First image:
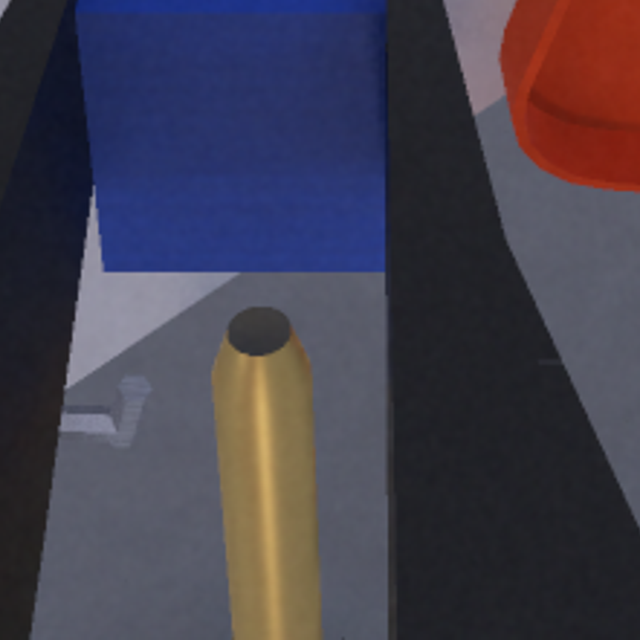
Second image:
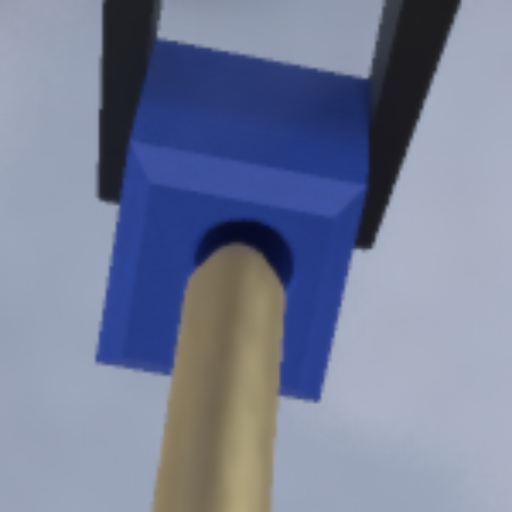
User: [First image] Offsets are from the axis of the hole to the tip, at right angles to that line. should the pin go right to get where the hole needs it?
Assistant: yes

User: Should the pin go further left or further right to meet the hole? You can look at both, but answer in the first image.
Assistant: right

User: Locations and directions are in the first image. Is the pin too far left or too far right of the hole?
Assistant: left

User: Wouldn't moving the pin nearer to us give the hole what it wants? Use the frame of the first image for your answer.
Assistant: No

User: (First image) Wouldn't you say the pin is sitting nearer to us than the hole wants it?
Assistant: Yes
